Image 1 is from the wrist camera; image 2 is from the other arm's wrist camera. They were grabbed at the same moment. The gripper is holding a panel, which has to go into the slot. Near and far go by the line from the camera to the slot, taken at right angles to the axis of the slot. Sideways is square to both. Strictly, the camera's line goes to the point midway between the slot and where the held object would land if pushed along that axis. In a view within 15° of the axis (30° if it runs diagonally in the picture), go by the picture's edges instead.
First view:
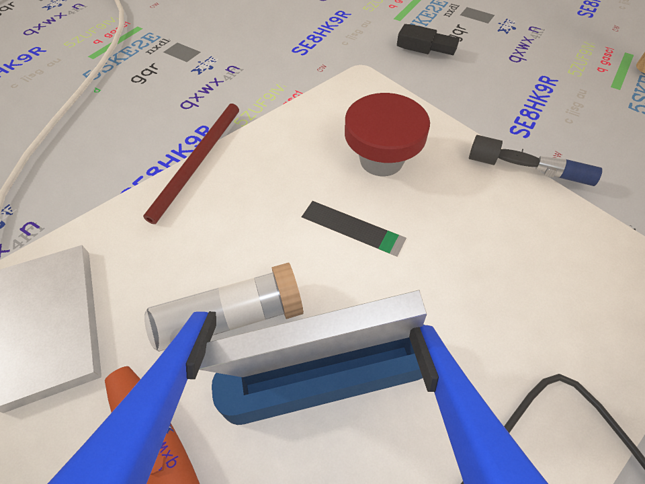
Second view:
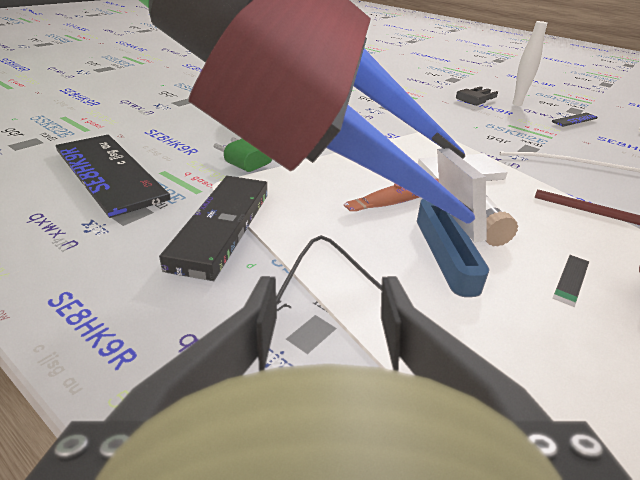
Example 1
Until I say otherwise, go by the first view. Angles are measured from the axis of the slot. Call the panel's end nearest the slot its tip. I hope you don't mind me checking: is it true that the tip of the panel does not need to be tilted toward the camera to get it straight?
No
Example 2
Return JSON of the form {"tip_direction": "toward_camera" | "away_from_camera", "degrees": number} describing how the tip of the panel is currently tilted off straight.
{"tip_direction": "away_from_camera", "degrees": 13}
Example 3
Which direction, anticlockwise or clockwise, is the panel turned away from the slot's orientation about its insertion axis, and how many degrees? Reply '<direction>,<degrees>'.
clockwise,3
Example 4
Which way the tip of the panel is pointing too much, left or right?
It points too much to the right.
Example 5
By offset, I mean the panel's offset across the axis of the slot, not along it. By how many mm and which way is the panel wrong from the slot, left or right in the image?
1 mm left
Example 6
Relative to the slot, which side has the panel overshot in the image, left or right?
Left
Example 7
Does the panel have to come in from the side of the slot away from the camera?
Yes
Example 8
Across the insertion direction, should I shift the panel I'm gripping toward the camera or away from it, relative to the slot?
I should shift it toward the camera.
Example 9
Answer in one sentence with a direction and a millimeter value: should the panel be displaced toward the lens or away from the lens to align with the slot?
It should be displaced 3 mm toward the lens.
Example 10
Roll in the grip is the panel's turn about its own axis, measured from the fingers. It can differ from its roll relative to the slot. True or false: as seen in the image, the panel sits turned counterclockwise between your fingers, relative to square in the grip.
True
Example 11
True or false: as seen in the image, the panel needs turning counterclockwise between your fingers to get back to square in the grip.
False
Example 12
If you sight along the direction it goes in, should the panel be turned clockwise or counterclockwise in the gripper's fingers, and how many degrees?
Clockwise, 15 degrees
